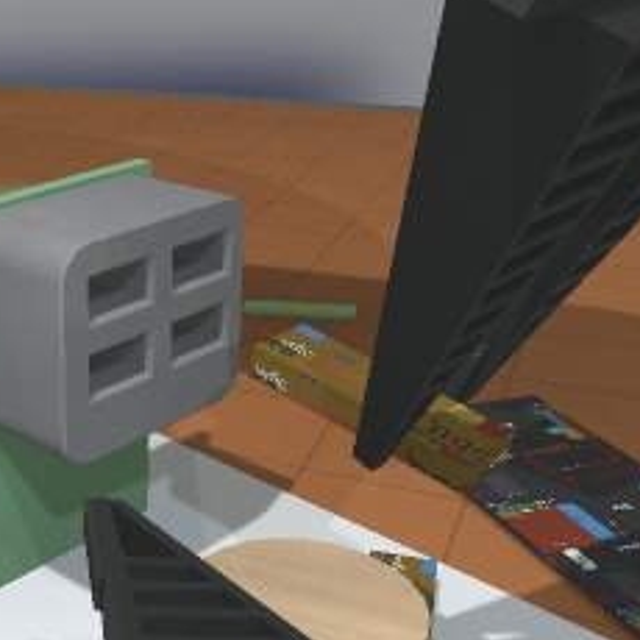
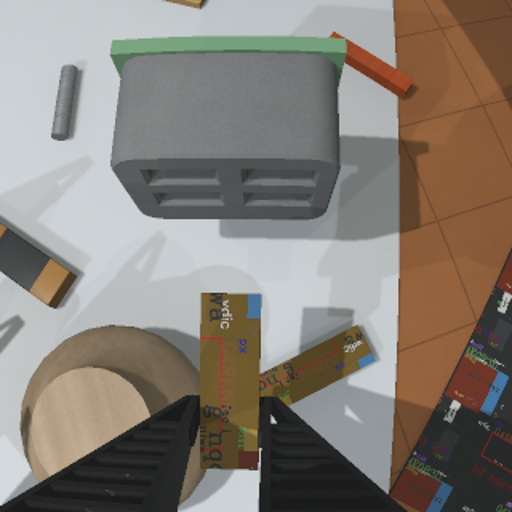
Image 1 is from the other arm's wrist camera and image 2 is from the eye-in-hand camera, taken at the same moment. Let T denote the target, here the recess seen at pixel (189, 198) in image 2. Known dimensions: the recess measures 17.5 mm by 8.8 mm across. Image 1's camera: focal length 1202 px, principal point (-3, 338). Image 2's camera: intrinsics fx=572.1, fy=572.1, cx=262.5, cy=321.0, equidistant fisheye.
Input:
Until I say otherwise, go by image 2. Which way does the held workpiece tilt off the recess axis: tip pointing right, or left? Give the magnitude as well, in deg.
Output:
Left, 1°

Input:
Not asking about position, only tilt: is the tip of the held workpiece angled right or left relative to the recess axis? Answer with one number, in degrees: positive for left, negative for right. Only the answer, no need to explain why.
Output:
1

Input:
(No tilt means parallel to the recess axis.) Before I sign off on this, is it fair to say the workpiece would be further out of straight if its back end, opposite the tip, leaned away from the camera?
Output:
Yes

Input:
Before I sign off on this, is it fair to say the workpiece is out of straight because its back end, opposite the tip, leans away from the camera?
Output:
Yes

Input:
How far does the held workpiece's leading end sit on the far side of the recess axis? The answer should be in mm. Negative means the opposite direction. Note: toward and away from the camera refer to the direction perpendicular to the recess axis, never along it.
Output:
-9.7

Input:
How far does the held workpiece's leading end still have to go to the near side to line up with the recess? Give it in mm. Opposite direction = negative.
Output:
-9.7
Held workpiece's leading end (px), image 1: (275, 349)
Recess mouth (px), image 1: (122, 366)
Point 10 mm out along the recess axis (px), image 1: (157, 379)
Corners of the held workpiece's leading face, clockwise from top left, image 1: (254, 345), (301, 323), (295, 352), (247, 375)
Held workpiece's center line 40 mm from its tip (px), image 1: (452, 444)
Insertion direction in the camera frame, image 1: [-0.66, -0.26, 0.71]
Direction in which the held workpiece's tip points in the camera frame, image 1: [-0.65, -0.42, 0.63]
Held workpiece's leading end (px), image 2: (231, 293)
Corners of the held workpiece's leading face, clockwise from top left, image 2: (200, 292), (203, 292), (261, 293), (260, 293)
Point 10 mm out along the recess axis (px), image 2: (187, 231)
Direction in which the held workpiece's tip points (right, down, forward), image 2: [0.02, -1.00, -0.05]
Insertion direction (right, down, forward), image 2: [0.02, -0.99, 0.13]
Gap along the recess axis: 29.2 mm
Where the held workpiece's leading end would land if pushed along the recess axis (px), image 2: (234, 189)
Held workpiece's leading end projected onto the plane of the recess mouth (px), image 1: (165, 313)
